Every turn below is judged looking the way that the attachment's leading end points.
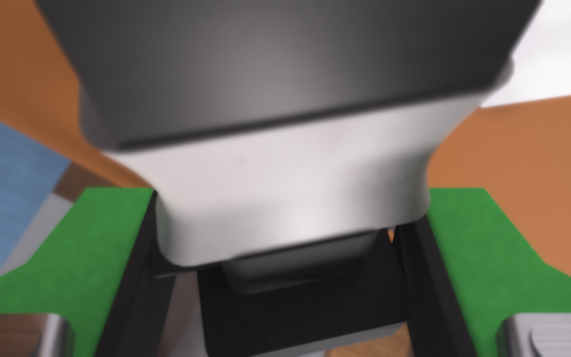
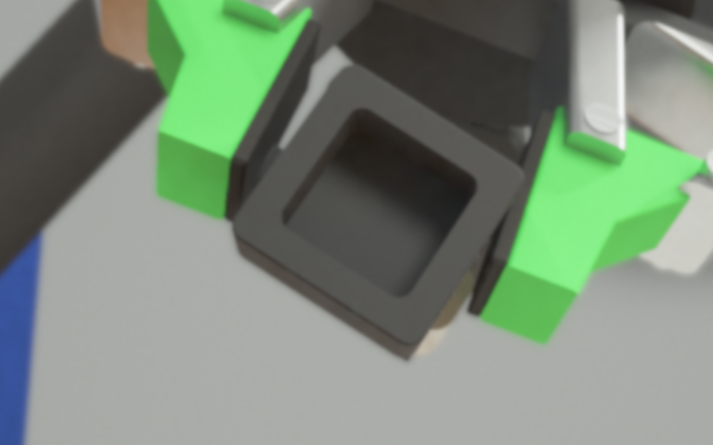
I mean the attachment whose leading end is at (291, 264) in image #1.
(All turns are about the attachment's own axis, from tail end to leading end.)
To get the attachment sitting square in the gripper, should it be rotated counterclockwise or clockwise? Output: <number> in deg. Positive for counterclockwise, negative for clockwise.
-12
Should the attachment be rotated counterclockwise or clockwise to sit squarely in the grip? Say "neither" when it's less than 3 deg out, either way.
clockwise
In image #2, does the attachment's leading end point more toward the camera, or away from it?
toward
